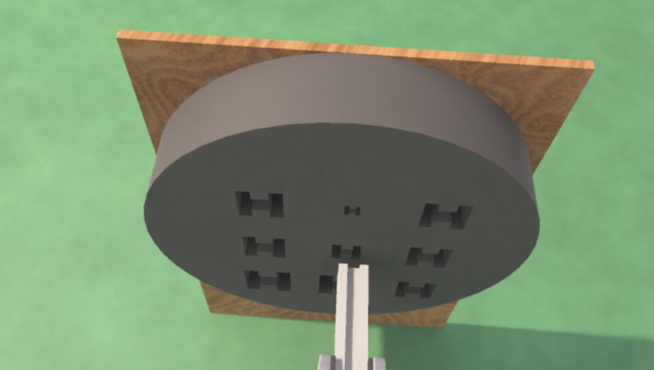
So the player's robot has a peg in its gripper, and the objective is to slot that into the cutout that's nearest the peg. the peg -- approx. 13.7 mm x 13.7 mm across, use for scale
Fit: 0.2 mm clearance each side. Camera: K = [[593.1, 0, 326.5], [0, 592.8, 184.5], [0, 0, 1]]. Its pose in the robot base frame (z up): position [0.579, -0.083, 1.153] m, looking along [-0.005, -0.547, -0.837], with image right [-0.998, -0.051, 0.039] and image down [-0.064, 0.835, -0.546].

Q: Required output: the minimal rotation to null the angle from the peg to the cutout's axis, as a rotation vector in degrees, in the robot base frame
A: [-1, 0, 0]
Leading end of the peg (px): (352, 270)
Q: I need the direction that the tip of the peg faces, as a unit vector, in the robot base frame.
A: [0.00, -1.00, -0.02]
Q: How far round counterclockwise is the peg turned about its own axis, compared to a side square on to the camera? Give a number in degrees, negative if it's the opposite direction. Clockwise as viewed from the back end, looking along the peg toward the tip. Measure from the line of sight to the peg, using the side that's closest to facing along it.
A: -4
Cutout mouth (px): (346, 252)
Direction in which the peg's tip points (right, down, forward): [0.05, -0.82, 0.57]
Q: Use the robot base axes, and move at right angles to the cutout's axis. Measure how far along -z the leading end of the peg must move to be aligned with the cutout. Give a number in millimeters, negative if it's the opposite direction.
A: -5.0
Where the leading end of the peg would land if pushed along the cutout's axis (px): (353, 257)
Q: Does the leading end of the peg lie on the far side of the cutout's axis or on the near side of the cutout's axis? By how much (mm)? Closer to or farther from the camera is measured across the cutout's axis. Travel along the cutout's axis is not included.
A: Far side, 5.2 mm
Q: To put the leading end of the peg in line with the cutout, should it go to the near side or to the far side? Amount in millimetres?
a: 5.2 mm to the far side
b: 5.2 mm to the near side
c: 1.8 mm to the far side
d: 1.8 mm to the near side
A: b
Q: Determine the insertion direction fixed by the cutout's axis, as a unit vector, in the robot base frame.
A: [0.00, -1.00, 0.00]
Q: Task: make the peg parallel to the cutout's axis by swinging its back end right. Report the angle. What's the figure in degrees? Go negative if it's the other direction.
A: 0
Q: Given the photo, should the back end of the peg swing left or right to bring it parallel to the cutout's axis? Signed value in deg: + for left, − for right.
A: 0
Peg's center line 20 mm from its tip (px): (351, 309)
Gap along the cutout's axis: 6.7 mm
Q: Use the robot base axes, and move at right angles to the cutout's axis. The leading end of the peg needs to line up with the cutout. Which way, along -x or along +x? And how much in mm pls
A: +x, 3.5 mm
